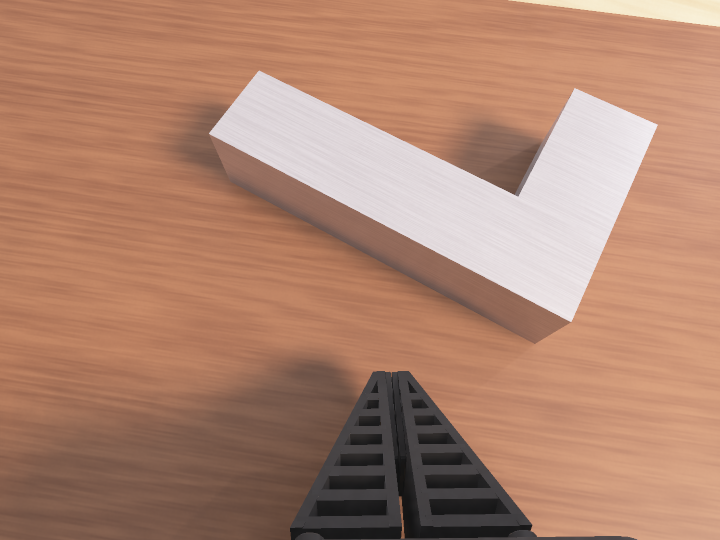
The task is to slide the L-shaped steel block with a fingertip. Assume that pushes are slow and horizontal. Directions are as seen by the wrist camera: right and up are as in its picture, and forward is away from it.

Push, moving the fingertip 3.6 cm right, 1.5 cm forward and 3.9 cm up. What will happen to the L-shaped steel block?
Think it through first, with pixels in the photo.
The push goes from [390, 390] to [507, 247].
In the photo, it goes mostly up.
The center of mass is at [445, 200]. Projected to the push's height, it's at [448, 194].
The push's line passes right of the center of mass.
Pushing up, right of the center of mass, turns it counterclockwise.
Answer: It slides, and turns counterclockwise by about 15° (seen from above).
